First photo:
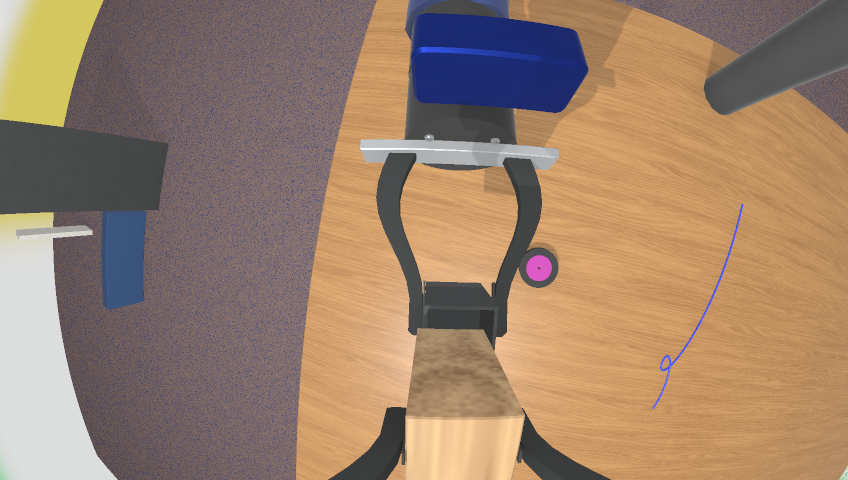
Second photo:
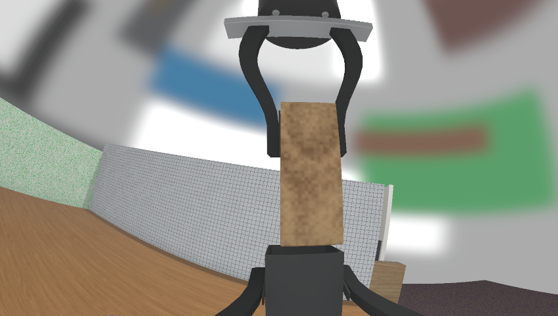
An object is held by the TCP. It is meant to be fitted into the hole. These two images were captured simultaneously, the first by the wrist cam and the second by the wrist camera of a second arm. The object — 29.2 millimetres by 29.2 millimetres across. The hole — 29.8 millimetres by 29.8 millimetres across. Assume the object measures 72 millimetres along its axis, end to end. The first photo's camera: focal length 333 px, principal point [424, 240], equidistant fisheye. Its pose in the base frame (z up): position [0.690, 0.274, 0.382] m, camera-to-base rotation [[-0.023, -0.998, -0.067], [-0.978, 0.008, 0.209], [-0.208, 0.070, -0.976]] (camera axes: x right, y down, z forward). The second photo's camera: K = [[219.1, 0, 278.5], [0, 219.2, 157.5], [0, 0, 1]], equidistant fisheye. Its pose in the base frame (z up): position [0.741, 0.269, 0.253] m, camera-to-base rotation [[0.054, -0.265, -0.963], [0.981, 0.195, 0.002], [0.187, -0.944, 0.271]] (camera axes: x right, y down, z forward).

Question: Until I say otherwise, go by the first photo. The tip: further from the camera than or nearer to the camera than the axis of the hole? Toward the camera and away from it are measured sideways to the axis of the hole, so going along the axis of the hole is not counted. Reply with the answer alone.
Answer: Further

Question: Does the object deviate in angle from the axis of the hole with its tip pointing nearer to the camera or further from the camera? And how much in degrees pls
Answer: 1 deg further
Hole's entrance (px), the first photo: [459, 341]
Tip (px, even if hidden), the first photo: [449, 359]
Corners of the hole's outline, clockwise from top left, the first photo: [427, 308], [494, 310], [489, 370], [425, 369]
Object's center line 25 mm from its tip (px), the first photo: [452, 384]
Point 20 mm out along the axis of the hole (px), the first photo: [463, 359]
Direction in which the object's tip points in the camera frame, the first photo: [0.02, -0.05, 1.00]
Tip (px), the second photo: [308, 242]
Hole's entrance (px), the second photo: [301, 248]
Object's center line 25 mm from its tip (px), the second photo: [308, 194]
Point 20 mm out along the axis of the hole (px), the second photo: [301, 208]
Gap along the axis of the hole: 2 mm
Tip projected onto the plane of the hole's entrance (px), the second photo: [308, 246]
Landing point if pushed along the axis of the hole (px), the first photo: [448, 356]
